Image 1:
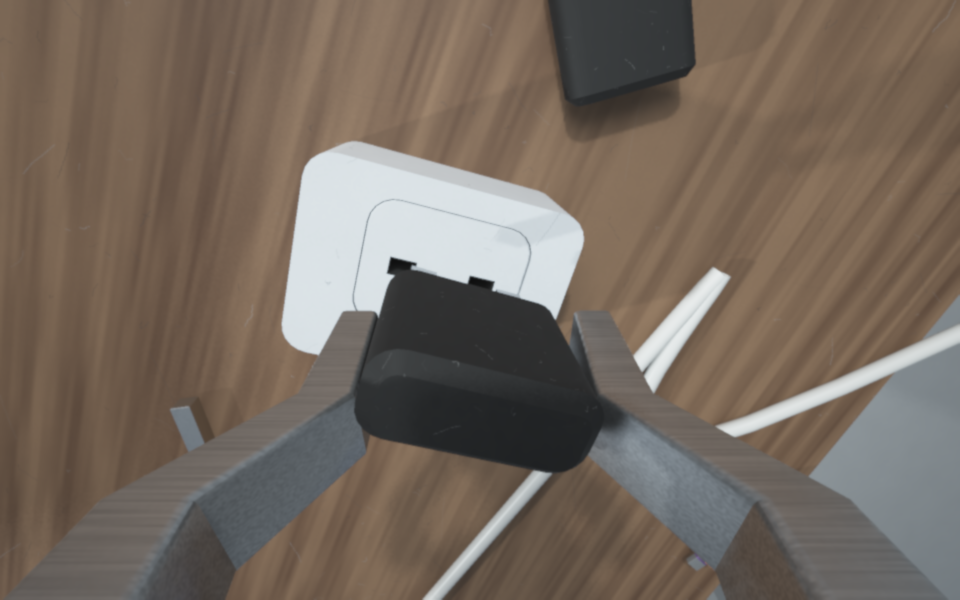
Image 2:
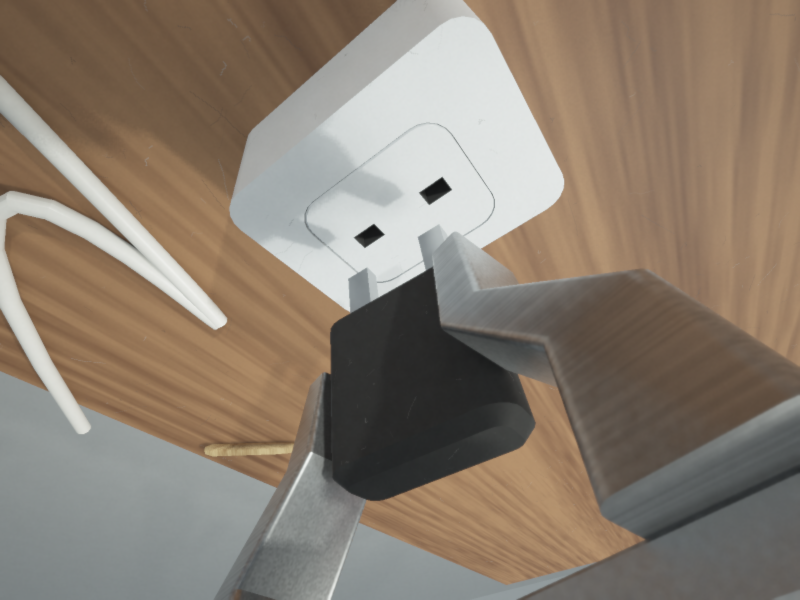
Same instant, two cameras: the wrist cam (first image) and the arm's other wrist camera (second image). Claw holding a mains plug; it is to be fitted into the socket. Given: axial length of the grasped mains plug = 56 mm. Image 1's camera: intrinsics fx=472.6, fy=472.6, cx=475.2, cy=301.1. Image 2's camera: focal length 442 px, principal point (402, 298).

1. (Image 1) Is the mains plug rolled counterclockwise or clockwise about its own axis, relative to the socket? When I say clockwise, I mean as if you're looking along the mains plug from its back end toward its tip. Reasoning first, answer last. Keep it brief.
Across its tip, its midline runs from (410, 272) to (516, 301)
Matched to the socket, that would run from (409, 274) to (517, 299)
So it's rolled about 2° clockwise
So: clockwise

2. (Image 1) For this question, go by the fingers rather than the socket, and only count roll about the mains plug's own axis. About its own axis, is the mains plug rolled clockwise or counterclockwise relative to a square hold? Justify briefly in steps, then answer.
Across its tip, its midline runs from (410, 272) to (516, 301)
Square in the fingers, that would run from (408, 288) to (519, 285)
So it's rolled about 18° clockwise
So: clockwise

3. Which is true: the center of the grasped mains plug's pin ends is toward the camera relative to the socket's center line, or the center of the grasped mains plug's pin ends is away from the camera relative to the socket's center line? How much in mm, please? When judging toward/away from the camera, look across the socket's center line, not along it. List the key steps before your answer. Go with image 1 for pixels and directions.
Image 1: tip at (464, 286), socket at (441, 277)
Image 2: tip at (395, 255), socket at (401, 214)
Let g be the gap along the axis, d the offset away from image 1's camera, and s the offset to the right in image 1
s ≈ 5.9 mm
In image 1 it looks 2.4 mm out along the axis: 0.34 g + 0.94 d - 0.06 s = 2.4
In image 2 it looks 10.0 mm out along the axis: 0.58 g - 0.58 d + 0.57 s = 10.0
Solving: g = 10.6 mm, d = -0.9 mm
So: toward, 0.9 mm

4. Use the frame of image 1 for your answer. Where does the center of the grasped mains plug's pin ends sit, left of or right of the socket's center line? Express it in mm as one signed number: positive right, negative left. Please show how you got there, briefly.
Tip at (464, 286), socket at (441, 277)
Gap along the axis ≈ 10.6 mm
Pushed straight in, it lands at (462, 273)
Its miss has a component of 21.5 px right
Scale that way ≈ 3.65 px/mm
Offset = 21.5 / 3.65 = 5.9 mm
So: 5.9
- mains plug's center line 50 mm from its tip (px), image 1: (480, 401)
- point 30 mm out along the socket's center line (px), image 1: (442, 324)
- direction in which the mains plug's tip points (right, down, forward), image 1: [-0.07, -0.39, 0.92]
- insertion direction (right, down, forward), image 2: [-0.12, -0.71, 0.69]
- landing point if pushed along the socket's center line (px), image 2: (391, 231)
